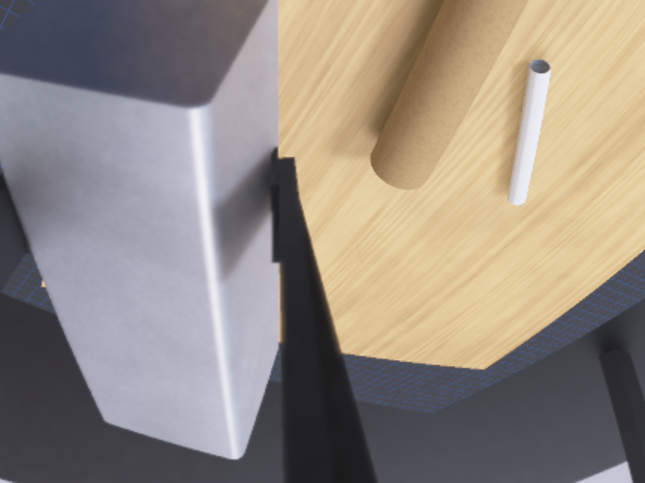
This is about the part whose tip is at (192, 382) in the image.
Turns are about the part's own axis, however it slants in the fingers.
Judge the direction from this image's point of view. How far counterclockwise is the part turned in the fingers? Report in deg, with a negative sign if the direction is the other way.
-15
